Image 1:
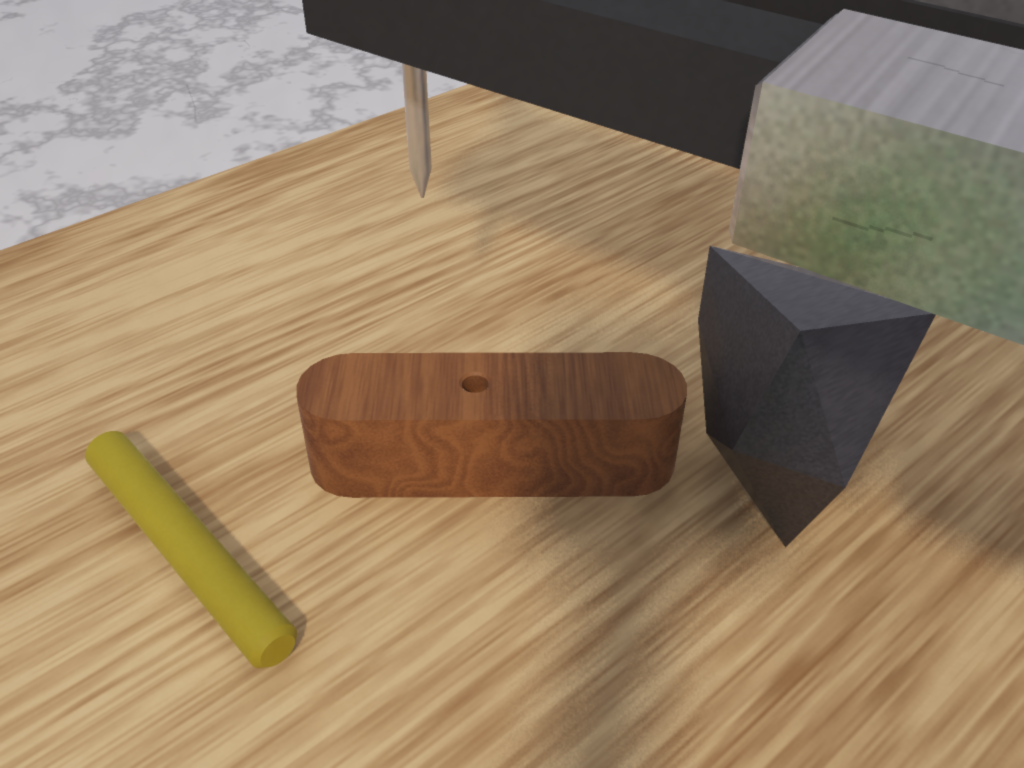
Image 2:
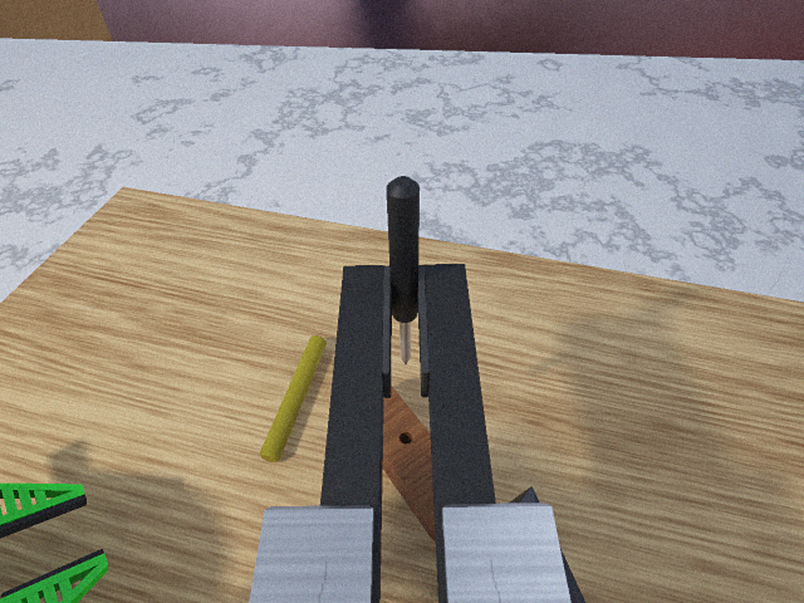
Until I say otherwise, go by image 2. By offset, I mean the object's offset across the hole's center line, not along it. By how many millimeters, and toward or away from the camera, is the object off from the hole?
10.7 mm away from the camera.
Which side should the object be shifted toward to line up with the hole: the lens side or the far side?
the lens side
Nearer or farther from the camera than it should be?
farther
